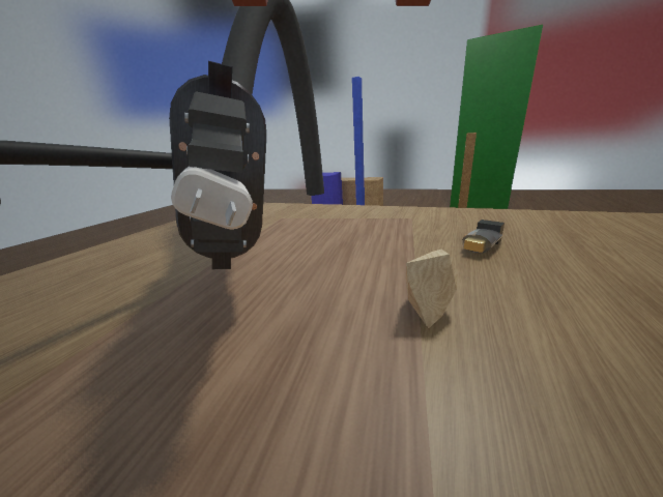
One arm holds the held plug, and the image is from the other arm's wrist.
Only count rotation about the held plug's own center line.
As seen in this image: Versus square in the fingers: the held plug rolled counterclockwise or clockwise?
Clockwise
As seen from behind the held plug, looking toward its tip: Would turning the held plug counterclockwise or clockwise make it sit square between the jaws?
Clockwise
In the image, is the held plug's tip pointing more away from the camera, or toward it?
Toward
